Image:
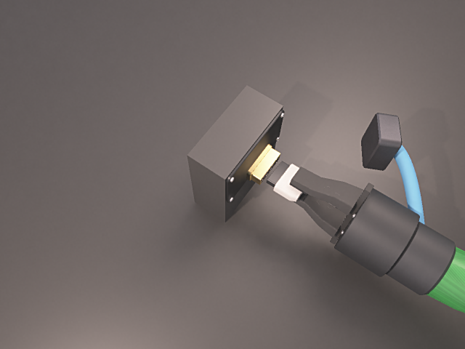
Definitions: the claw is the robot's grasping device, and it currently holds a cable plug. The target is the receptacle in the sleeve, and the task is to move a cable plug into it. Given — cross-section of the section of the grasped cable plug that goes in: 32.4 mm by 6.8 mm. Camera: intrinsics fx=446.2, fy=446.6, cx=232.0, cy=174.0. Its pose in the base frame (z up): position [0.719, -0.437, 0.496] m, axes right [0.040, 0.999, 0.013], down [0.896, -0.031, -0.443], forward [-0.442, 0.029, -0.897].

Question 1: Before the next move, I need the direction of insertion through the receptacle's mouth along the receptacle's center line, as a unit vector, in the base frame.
[-0.61, -0.79, 0.00]

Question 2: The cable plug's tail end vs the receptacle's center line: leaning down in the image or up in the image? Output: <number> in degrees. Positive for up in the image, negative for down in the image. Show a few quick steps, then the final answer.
Leading end at [274, 171]
20 mm back along its center line: [290, 181]
If it were straight, that would be at [290, 181]
The difference has a component of 0.1 px up in the image
At about 0.95 px/mm, that's 0.1 / 0.95 = 0.1 mm
Its tail end leans asin(0.1 / 20) = 0° that way
Answer: 0

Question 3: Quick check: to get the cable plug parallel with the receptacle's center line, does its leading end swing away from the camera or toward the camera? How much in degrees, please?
Away, 1°

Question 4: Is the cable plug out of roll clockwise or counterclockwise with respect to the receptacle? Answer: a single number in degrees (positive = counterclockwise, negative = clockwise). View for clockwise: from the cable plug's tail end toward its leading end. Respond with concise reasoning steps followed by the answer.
Across its leading end, its midline runs from [266, 181] to [281, 162]
Matched to the receptacle, that would run from [266, 182] to [282, 160]
So it's rolled about 12° clockwise
Answer: -12

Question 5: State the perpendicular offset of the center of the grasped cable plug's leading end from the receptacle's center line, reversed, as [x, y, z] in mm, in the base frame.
[0.3, -0.3, 1.0]

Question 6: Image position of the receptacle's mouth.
[270, 169]

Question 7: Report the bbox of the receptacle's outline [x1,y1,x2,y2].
[261, 156, 278, 181]

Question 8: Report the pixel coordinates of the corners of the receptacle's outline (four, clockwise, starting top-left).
[278, 156], [278, 159], [261, 181], [261, 178]

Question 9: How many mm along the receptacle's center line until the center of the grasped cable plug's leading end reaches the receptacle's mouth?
4.9 mm

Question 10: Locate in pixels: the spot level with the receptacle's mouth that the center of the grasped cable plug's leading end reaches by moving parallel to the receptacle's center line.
[270, 169]
